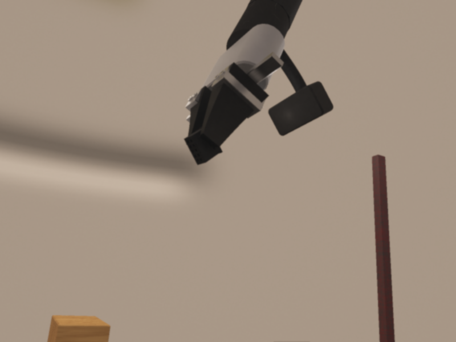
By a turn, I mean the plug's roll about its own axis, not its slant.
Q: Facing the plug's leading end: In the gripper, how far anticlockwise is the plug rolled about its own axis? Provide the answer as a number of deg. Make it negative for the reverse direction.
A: -8
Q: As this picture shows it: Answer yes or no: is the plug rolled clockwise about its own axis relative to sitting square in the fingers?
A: yes
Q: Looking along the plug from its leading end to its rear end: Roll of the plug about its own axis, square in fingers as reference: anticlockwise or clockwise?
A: clockwise
